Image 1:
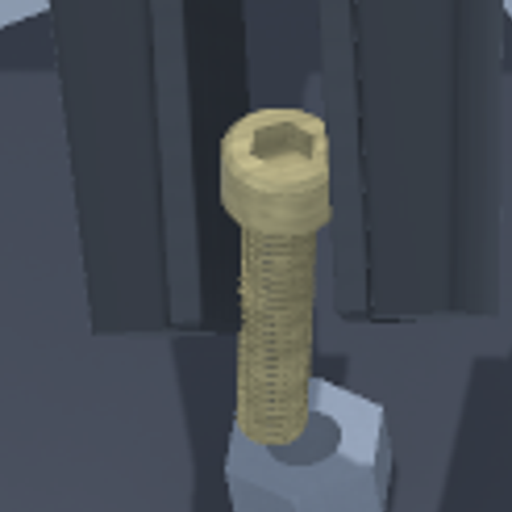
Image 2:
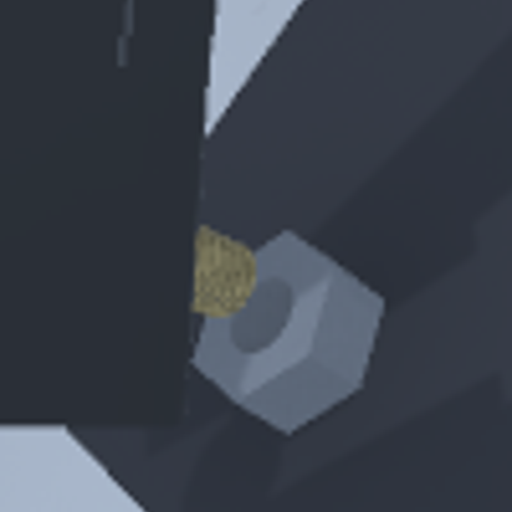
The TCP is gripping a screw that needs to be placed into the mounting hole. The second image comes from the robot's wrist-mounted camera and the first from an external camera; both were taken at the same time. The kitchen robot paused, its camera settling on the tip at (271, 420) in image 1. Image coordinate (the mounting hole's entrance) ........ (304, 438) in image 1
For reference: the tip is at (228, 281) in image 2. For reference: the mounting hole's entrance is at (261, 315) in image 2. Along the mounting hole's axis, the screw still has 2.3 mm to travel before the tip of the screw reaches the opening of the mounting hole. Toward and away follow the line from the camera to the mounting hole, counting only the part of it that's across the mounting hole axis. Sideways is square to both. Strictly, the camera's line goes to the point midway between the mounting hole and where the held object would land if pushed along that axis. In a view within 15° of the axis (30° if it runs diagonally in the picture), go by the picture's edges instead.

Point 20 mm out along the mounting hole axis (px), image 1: (260, 222)
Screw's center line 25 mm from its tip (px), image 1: (282, 150)
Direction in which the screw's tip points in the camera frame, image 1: [-0.08, 0.61, 0.79]
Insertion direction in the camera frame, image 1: [0.10, 0.63, 0.77]
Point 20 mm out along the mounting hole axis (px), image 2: (33, 168)
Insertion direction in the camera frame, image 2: [0.71, 0.36, 0.61]
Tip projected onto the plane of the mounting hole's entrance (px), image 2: (252, 297)
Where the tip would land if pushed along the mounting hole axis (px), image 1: (276, 444)
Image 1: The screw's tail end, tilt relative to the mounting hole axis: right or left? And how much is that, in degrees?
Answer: Right, 10°
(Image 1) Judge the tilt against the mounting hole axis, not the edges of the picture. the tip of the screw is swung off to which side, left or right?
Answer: left
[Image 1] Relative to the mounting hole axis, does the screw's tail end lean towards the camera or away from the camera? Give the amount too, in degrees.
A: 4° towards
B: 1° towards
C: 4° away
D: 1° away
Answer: A
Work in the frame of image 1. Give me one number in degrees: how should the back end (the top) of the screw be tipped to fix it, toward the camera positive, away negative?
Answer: -4°
